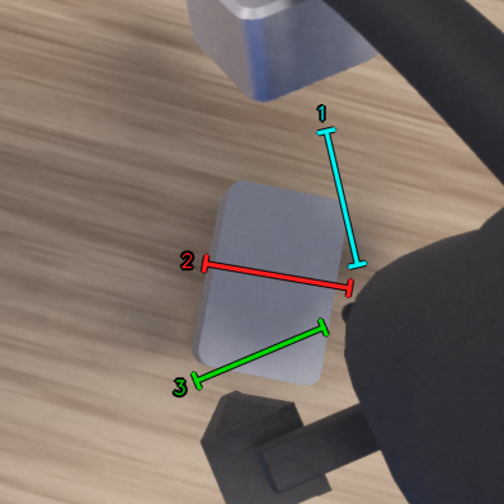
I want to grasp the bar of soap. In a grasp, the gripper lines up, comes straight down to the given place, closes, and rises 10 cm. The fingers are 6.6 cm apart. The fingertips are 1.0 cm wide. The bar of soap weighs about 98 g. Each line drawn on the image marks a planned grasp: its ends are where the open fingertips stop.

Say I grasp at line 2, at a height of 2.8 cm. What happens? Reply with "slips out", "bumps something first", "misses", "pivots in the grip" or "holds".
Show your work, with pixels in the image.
Open fingertips: (205, 263) and (349, 288)
Way in: clear.
Between the pads: nothing. They close 0.3 cm short of it.
Answer: misses
